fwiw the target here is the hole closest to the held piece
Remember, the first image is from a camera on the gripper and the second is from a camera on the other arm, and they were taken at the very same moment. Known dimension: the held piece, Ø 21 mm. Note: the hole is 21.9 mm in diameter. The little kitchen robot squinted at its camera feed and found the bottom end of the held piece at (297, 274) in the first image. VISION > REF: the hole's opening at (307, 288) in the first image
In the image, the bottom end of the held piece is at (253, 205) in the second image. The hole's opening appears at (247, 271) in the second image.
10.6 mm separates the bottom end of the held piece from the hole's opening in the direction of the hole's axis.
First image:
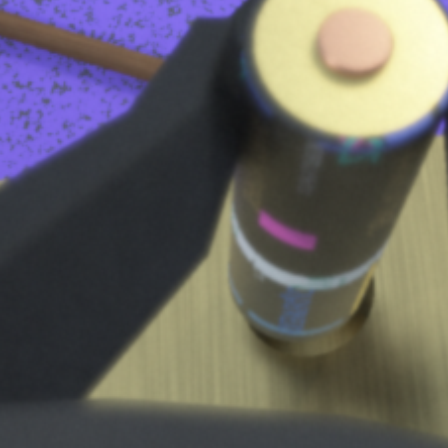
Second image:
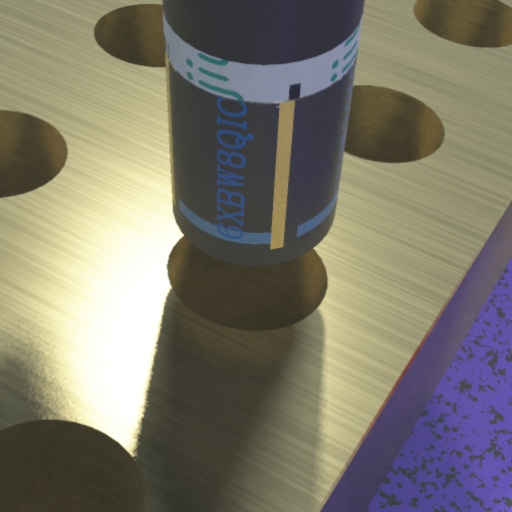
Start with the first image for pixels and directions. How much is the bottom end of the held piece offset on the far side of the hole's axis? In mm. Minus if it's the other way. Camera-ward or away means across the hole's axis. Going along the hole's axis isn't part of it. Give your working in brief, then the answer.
The first image: tip at (297, 274), hole at (307, 288)
The second image: tip at (253, 205), hole at (247, 271)
Let g be the gap along the axis, d the offset away from the first image's camera, and s the offset to the right in the first image
s ≈ -1.0 mm
In the first image it looks 2.4 mm out along the axis: 0.3 g + 0.95 d + 0.01 s = 2.4
In the second image it looks 8.5 mm out along the axis: 0.73 g - 0.19 d - 0.66 s = 8.5
Solving: g = 10.5 mm, d = -0.8 mm
=> -0.8

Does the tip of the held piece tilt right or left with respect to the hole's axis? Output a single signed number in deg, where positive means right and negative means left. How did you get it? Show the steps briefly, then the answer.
Tip at (297, 274)
50 mm back along its center line: (332, 134)
If it were straight, that would be at (264, 132)
The difference has a component of 65.3 px right
At about 9.05 px/mm, that's 65.3 / 9.05 = 7.2 mm
Its tail end leans asin(7.2 / 50) = 8° that way, so its tip points left
=> -8

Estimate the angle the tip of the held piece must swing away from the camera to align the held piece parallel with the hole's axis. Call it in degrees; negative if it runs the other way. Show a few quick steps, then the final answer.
Tip at (297, 274)
50 mm back along its center line: (332, 134)
If it were straight, that would be at (264, 132)
The difference has a component of 14.7 px toward the camera
At about 8.13 px/mm, that's 14.7 / 8.13 = 1.8 mm
Its tail end leans asin(1.8 / 50) = 2° that way, so its tip points away from the camera
=> -2

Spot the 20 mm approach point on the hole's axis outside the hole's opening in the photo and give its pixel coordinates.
(298, 246)

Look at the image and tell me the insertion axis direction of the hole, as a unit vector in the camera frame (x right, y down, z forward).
[0.00, 0.45, 0.89]

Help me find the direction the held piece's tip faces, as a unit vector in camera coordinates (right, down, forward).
[-0.15, 0.44, 0.89]

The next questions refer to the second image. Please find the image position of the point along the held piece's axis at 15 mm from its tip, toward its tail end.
(257, 117)

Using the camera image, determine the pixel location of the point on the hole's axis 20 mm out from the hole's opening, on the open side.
(266, 152)

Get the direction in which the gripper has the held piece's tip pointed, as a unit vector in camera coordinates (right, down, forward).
[0.01, 0.64, 0.77]

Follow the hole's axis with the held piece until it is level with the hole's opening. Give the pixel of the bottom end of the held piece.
(244, 265)

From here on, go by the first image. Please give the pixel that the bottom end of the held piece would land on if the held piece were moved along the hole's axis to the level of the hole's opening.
(302, 294)

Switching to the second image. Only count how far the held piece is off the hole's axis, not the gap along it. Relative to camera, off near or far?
Far

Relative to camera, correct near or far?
Near

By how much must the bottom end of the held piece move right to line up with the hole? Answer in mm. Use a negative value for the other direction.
0.5
